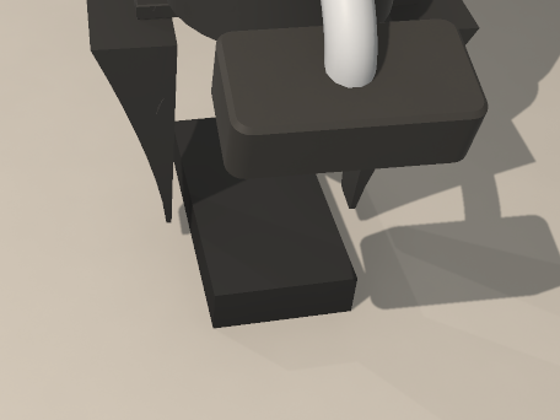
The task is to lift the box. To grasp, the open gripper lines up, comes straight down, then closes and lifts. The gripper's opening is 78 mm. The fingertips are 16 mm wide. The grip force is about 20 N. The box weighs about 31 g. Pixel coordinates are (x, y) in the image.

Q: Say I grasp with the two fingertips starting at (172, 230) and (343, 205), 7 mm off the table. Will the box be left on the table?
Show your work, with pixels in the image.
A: Way in: clear.
The fingers overlap it by 13 mm from their tips.
Width at the pads: 57 mm
Once gripped, the pads press on it head-on.
Weight: about 31 g
Center of mass: (255, 209), 3 mm horizontally from the middle of where it's gripped
The pads can hold that.
Answer: No.
